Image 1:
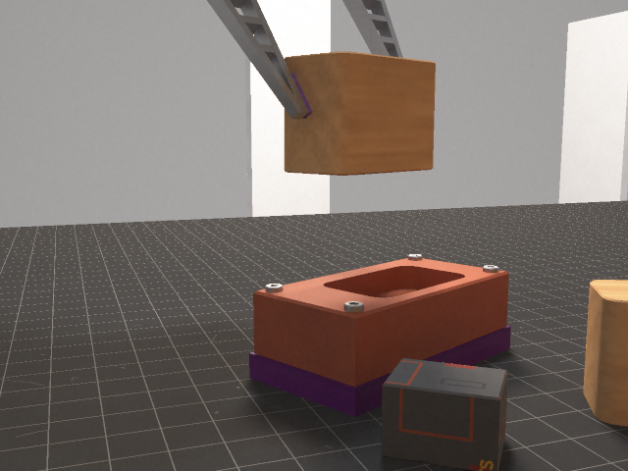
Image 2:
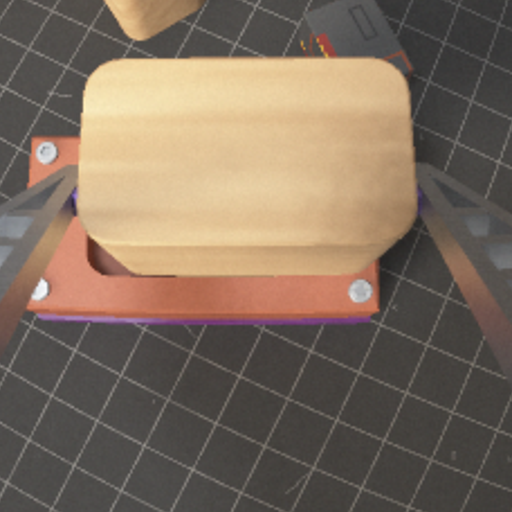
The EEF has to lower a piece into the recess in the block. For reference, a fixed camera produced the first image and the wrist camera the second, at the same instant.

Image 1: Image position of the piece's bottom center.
(360, 170)
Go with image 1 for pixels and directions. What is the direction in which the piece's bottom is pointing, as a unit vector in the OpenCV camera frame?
[0.00, 0.99, 0.15]
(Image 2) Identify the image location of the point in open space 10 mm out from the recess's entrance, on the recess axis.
(186, 209)
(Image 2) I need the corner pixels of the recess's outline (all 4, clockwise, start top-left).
(90, 157), (292, 157), (294, 277), (84, 275)
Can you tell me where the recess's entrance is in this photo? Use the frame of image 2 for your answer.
(189, 217)
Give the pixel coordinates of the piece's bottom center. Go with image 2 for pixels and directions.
(247, 201)
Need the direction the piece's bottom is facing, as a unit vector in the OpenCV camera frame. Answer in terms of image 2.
[0.01, 0.36, 0.93]
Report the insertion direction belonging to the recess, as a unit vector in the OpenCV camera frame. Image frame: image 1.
[0.00, 0.99, 0.15]
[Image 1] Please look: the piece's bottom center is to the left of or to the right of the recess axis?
left
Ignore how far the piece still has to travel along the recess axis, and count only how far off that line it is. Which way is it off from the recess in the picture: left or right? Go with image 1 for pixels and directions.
Left
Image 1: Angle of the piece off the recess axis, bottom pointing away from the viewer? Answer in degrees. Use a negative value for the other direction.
0
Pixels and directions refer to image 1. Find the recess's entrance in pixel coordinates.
(396, 280)
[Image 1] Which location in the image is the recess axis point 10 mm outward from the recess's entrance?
(396, 255)
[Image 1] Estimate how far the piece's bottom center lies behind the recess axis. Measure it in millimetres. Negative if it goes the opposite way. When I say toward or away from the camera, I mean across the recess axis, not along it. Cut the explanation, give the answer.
-9.0
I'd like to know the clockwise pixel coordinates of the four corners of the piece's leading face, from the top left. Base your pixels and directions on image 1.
(278, 172), (374, 166), (437, 169), (343, 175)
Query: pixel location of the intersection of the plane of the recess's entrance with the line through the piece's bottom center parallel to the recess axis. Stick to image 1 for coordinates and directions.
(359, 284)
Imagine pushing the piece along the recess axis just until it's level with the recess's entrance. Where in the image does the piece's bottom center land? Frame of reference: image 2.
(247, 236)
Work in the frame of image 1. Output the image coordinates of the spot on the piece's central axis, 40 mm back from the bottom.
(361, 61)
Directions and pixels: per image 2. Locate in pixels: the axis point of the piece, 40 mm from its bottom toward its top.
(246, 148)
